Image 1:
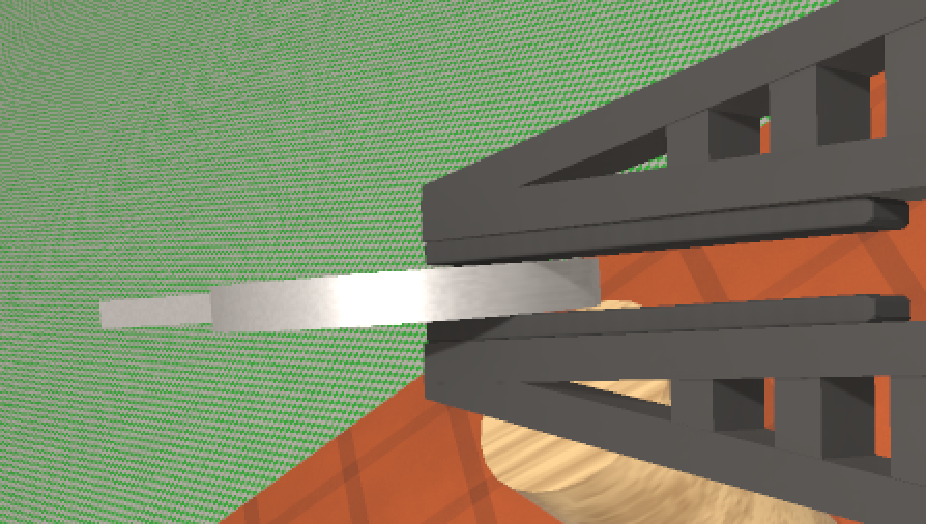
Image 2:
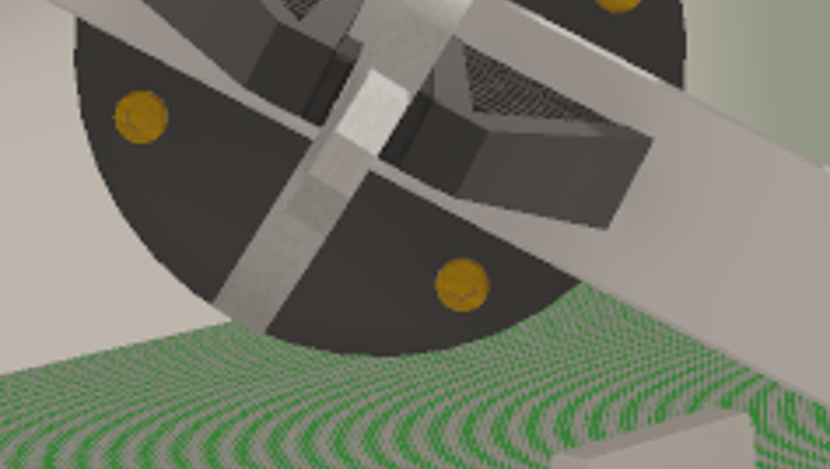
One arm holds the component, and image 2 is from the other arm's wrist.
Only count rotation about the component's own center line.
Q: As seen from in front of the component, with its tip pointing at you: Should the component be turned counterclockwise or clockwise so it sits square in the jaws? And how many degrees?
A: counterclockwise, 4°
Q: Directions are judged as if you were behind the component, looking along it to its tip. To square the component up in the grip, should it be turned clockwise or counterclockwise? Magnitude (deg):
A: clockwise, 4°
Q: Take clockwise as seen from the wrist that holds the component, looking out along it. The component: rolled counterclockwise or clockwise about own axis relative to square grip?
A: counterclockwise
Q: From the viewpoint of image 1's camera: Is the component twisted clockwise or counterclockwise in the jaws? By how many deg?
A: counterclockwise, 4°
